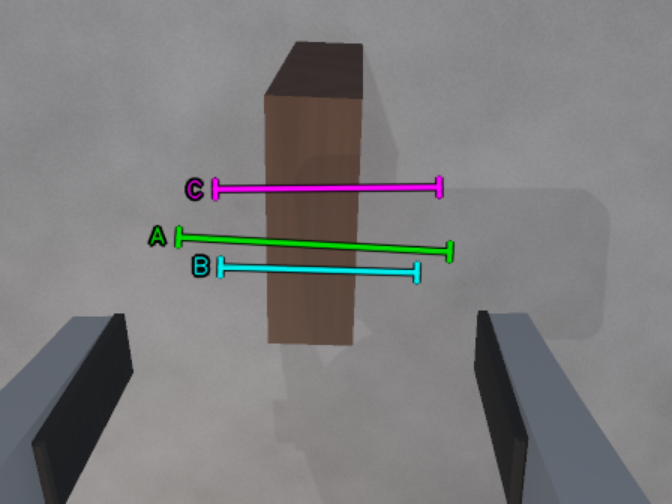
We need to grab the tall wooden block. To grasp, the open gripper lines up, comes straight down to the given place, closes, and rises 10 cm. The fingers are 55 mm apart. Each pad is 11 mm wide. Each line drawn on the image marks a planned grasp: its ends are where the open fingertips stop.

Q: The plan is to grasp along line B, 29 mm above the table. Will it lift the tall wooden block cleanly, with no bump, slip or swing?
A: Yes.
